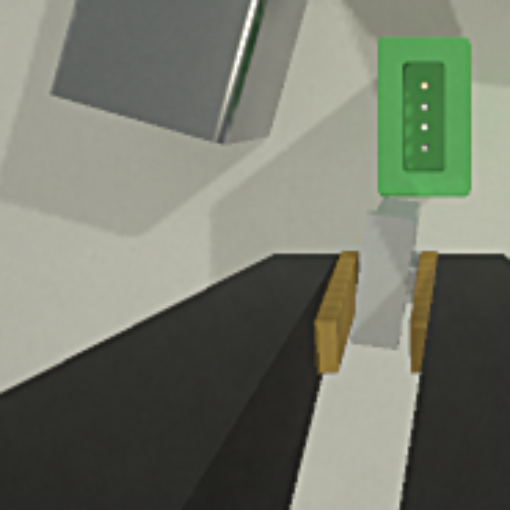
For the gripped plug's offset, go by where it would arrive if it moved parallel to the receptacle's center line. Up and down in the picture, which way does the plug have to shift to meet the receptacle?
Up

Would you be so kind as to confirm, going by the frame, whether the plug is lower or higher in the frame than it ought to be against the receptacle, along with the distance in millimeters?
Lower, 19 mm

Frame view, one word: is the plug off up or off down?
down

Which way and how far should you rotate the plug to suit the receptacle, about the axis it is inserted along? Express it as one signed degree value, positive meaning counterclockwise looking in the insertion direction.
+8°

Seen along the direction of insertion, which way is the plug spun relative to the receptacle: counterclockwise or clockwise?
It's spun clockwise.

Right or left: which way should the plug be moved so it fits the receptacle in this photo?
right

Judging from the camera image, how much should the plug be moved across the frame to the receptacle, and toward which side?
4 mm toward the right

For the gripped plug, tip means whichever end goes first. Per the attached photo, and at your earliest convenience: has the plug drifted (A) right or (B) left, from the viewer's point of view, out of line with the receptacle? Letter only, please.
B

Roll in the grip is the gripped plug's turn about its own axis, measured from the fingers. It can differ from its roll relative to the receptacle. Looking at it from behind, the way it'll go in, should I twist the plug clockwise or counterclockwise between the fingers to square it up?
counterclockwise

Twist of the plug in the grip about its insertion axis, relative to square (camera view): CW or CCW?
CW

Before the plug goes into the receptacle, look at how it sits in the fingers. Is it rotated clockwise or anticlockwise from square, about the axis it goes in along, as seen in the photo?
It's rotated clockwise from square.

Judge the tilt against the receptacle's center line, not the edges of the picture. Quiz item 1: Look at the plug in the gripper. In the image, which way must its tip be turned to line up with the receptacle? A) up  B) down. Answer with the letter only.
B
